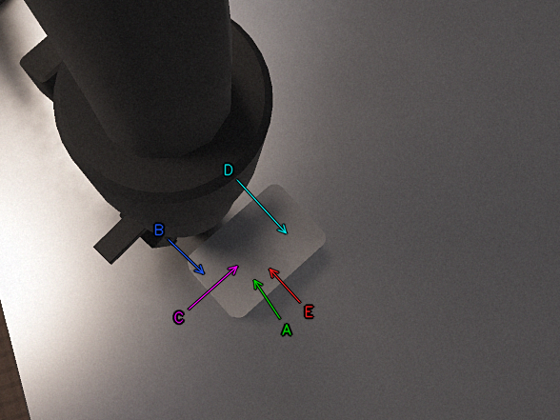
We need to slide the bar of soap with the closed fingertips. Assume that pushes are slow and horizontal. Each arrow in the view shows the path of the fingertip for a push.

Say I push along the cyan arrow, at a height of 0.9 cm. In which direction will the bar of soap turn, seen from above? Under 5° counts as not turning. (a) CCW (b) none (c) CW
c
